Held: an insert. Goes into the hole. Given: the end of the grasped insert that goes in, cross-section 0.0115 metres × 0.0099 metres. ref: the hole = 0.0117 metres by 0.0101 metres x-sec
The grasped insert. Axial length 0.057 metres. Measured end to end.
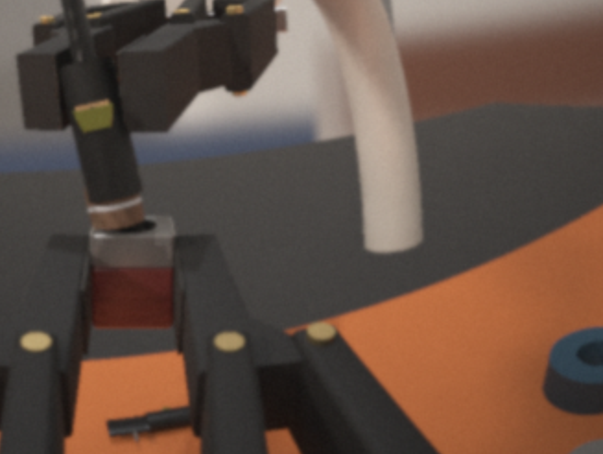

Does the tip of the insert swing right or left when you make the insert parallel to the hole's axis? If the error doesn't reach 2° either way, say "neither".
Left

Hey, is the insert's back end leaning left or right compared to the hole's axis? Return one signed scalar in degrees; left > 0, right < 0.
13.1

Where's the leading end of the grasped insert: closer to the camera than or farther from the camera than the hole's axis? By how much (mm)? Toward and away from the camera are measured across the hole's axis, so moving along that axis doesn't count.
Closer, 3.8 mm

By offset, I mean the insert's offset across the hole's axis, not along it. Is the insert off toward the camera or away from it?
toward

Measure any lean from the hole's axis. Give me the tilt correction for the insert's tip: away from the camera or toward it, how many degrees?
Away from the camera, 7.4°

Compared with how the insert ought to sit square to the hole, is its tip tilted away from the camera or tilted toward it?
Toward it

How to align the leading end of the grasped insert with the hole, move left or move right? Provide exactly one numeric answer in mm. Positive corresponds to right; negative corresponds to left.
2.1

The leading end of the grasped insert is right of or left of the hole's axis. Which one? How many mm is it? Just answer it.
Left, 2.1 mm
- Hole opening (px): (132, 225)
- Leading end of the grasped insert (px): (123, 223)
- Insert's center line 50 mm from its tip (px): (73, 5)
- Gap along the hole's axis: 1.7 mm
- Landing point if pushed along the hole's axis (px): (123, 230)
